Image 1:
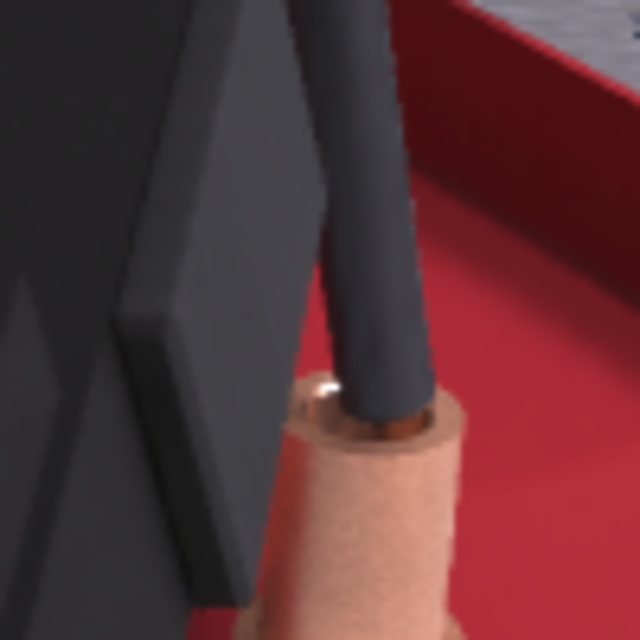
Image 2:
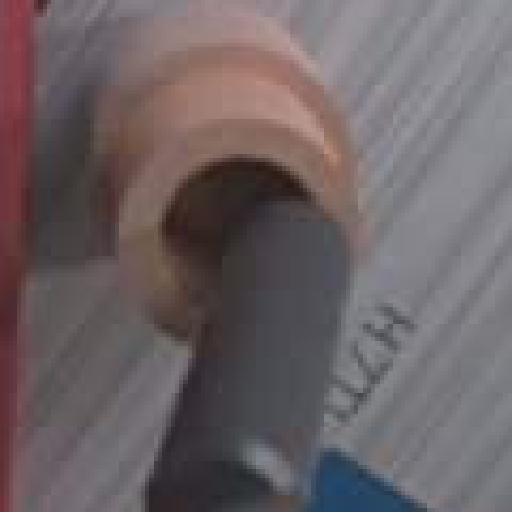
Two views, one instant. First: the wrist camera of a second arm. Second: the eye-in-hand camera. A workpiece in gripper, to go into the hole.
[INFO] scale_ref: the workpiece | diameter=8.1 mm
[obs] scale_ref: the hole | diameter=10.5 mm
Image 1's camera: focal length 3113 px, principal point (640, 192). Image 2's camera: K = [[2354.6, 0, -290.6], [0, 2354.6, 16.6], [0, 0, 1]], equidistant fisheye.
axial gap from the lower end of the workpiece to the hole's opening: 2.0 mm
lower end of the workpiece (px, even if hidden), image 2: (291, 256)
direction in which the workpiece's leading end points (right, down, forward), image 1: [0.10, 0.93, 0.35]
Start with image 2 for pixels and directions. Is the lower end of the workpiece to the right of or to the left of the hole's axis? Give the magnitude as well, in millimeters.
3.2 mm right
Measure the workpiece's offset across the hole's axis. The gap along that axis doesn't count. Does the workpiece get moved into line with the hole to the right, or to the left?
left
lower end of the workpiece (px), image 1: (388, 407)
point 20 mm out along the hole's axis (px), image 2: (261, 316)
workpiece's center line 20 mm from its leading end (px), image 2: (259, 379)
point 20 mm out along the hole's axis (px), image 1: (388, 191)
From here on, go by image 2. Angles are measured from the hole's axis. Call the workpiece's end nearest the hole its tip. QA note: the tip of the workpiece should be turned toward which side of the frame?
Left
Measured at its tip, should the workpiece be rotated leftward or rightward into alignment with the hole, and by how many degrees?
Leftward, 9°
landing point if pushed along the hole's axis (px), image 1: (386, 428)
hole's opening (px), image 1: (369, 411)
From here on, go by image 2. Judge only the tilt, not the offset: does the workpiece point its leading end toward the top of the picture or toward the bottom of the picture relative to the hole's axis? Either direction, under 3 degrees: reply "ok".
up
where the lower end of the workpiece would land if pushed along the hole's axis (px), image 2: (289, 249)
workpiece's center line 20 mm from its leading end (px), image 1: (357, 180)
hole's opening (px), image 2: (240, 239)
